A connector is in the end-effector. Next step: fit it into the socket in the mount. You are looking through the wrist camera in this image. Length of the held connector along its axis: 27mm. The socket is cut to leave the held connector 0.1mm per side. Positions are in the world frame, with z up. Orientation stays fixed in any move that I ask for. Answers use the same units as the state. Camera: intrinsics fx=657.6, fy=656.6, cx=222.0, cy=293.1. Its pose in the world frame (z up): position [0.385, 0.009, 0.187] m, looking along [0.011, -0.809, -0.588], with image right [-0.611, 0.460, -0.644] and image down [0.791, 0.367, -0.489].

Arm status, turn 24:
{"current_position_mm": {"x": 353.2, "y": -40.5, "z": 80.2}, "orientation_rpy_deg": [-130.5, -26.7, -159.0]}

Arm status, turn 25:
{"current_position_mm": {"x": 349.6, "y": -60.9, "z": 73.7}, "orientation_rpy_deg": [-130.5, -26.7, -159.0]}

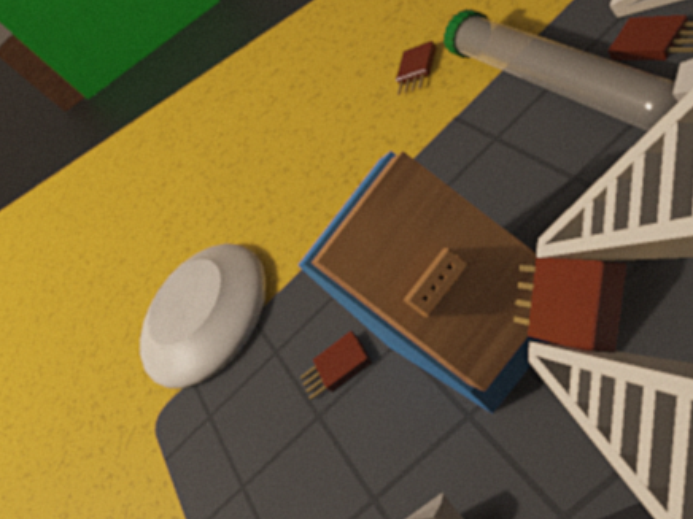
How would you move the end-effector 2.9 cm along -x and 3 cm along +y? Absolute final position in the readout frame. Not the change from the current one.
{"x": 320.6, "y": -30.9, "z": 73.7}
